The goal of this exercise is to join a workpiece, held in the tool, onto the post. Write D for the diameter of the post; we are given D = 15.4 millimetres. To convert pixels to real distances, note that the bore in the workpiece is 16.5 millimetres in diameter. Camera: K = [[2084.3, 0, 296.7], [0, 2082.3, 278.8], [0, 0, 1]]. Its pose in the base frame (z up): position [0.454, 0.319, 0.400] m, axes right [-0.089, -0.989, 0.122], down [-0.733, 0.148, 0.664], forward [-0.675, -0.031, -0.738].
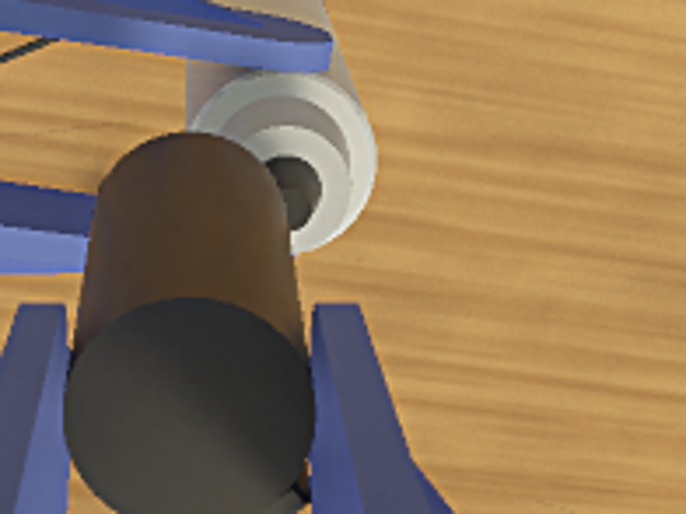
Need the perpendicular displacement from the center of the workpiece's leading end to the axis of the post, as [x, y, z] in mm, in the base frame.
[-1.8, -9.9, 1.1]
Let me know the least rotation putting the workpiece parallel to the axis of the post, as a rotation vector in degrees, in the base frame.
[0, 1, 0]
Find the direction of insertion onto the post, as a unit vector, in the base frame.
[-0.43, -0.02, -0.90]
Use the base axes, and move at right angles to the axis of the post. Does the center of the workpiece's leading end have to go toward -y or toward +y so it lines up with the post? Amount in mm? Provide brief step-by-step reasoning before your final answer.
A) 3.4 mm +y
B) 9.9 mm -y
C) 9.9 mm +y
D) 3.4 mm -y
Move to the right ≈ 10.1 mm, along [-0.11, -0.99, 0.08]
Move toward the bottom of the picture ≈ 0.7 mm, along [-0.90, 0.13, 0.42]
y: 10.1 × -0.99 + 0.7 × 0.13 = -9.9 mm
=> B
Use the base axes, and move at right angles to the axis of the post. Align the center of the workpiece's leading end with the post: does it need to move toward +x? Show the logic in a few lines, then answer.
Move to the right ≈ 10.1 mm, along [-0.11, -0.99, 0.08]
Move toward the bottom of the picture ≈ 0.7 mm, along [-0.90, 0.13, 0.42]
x: 10.1 × -0.11 + 0.7 × -0.9 = -1.7 mm
=> no
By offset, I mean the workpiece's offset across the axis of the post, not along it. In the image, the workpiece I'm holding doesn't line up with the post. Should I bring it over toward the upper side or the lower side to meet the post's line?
lower
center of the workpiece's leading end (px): (190, 224)
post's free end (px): (289, 210)
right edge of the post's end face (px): (311, 209)
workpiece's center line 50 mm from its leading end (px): (189, 412)
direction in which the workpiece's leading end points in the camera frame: [-0.05, -0.31, 0.95]
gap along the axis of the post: 7.9 mm
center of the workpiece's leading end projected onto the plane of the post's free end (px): (190, 204)
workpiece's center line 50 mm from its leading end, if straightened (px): (190, 399)
